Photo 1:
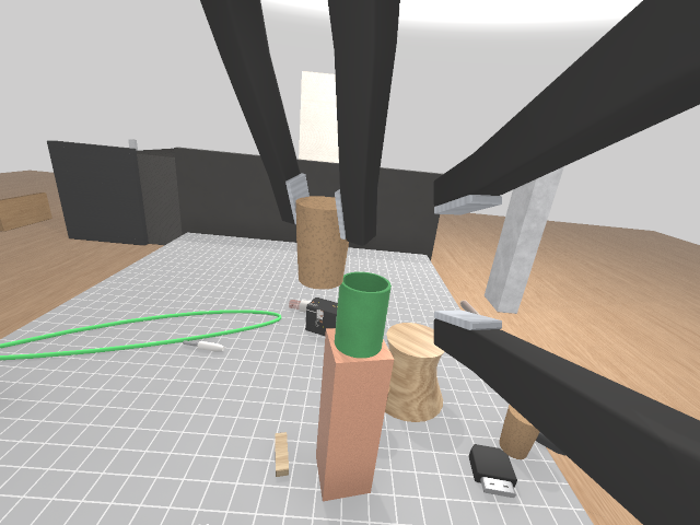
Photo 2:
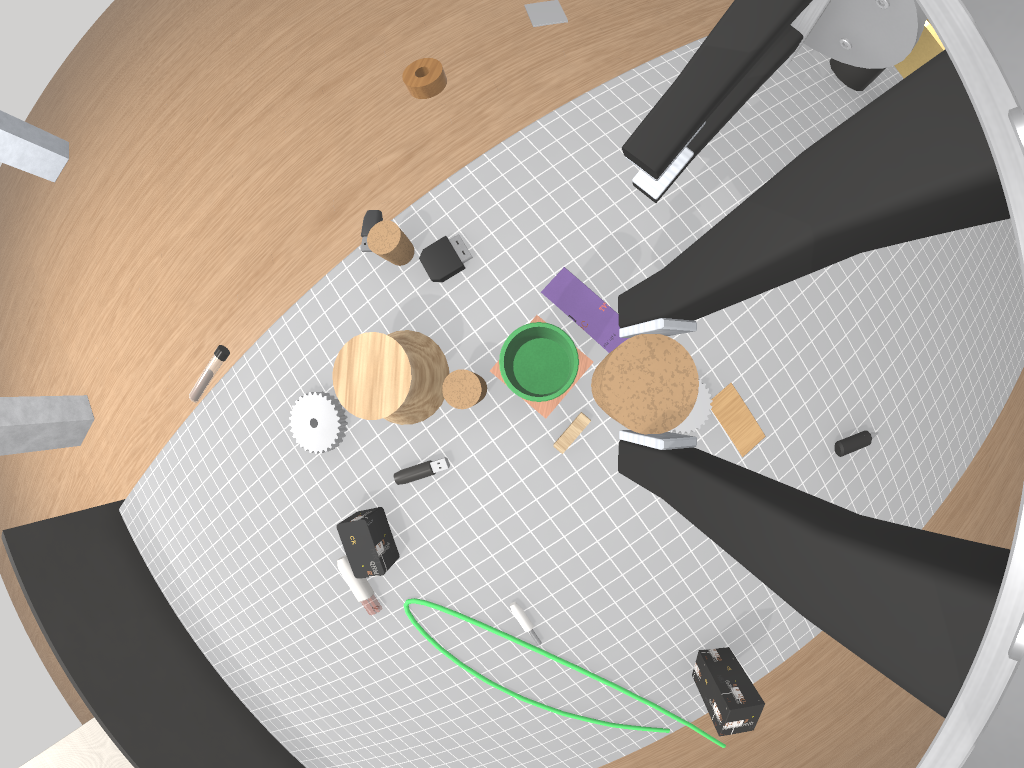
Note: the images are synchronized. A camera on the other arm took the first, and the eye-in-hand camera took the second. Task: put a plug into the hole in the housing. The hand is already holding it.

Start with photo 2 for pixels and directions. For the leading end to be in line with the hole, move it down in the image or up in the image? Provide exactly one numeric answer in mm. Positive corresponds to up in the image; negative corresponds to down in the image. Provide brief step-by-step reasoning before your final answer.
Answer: Leading end at [622, 385], hole at [538, 361]
Gap along the axis ≈ 7.5 mm
Pushed straight in, it lands at [619, 385]
Its miss has a component of 23.4 px down in the image
Scale that way ≈ 2.83 px/mm
Offset = 23.4 / 2.83 = 8.3 mm
Final answer: 8.3
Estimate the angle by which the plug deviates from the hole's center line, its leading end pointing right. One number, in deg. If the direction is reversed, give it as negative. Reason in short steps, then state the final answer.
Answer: Leading end at [622, 385]
30 mm back along its center line: [644, 384]
If it were straight, that would be at [641, 385]
The difference has a component of 3.6 px right
At about 3.59 px/mm, that's 3.6 / 3.59 = 1.0 mm
Its upper end leans asin(1.0 / 30) = 2° that way, so its leading end points left
Final answer: -2
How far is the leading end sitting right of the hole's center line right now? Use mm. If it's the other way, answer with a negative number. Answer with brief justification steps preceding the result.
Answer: Leading end at [622, 385], hole at [538, 361]
Gap along the axis ≈ 7.5 mm
Pushed straight in, it lands at [619, 385]
Its miss has a component of 80.4 px right
Scale that way ≈ 2.81 px/mm
Offset = 80.4 / 2.81 = 28.6 mm
Final answer: 28.6
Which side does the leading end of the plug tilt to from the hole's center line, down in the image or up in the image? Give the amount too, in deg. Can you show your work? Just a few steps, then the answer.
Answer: Leading end at [622, 385]
30 mm back along its center line: [644, 384]
If it were straight, that would be at [641, 385]
The difference has a component of 1.3 px up in the image
At about 3.73 px/mm, that's 1.3 / 3.73 = 0.3 mm
Its upper end leans asin(0.3 / 30) = 1° that way, so its leading end points down in the image
Final answer: Down, 1 degree
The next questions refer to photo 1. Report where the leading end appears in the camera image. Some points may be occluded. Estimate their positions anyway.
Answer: [320, 279]
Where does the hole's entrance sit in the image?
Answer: [365, 281]
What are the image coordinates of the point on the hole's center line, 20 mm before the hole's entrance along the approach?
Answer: [369, 247]
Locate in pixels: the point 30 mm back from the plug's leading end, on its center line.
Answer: [324, 219]
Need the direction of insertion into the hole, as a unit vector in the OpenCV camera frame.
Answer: [-0.09, 0.93, 0.36]
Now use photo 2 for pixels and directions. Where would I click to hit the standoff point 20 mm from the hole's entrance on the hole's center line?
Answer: [536, 358]
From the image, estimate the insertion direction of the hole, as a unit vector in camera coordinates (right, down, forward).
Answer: [0.09, 0.00, 1.00]
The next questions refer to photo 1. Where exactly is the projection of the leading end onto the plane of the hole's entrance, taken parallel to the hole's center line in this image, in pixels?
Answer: [319, 292]
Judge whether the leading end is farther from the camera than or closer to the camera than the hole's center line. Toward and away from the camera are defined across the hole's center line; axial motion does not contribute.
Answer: Closer
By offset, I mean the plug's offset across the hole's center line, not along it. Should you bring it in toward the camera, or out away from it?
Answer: Out away from it
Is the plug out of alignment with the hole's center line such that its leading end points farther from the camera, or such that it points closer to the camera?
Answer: Farther
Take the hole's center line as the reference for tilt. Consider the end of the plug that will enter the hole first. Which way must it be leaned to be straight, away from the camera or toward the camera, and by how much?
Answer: Toward the camera, 2°
